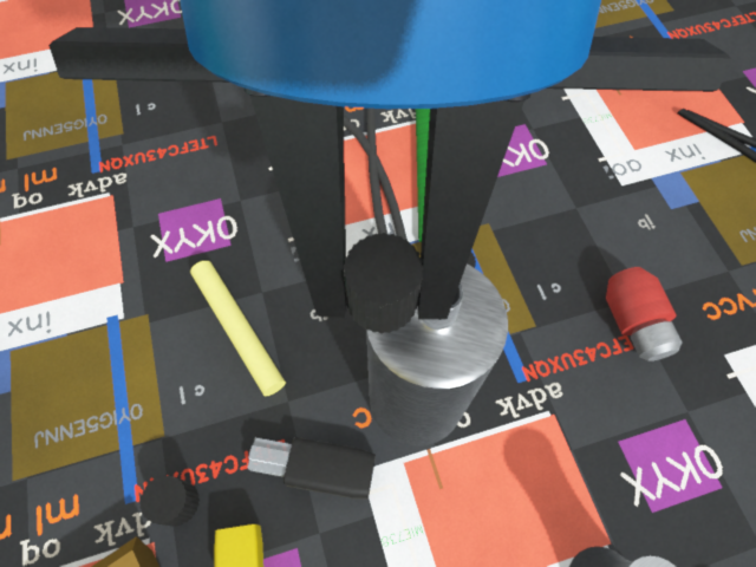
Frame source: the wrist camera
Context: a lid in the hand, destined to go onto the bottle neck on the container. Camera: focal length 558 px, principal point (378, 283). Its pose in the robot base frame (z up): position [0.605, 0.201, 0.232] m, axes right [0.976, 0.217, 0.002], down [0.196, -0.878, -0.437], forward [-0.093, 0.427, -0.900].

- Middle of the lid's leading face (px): (382, 300)
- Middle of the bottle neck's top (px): (443, 292)
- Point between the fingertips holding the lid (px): (382, 312)
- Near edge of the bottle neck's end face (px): (441, 310)
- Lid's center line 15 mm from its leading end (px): (383, 270)
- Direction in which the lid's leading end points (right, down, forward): [-0.01, 0.44, 0.90]
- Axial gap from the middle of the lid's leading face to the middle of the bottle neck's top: 8 mm
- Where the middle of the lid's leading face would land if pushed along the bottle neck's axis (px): (381, 313)
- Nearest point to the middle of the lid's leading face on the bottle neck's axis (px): (447, 277)

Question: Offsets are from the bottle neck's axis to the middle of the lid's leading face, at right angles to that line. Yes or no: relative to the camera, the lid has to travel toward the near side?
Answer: No

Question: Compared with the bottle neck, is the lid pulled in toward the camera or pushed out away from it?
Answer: Pulled in

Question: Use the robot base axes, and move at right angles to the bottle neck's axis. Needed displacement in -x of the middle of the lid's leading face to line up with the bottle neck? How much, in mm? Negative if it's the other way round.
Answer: -14

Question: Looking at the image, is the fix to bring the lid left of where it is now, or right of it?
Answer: The fix is to bring it right.

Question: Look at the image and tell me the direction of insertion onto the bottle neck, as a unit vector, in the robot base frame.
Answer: [0.00, 0.00, -1.00]

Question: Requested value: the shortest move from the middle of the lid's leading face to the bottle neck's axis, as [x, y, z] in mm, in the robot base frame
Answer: [13.8, 9.1, 0.0]

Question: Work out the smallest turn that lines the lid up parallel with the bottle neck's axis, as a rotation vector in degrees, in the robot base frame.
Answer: [0, 0, 0]
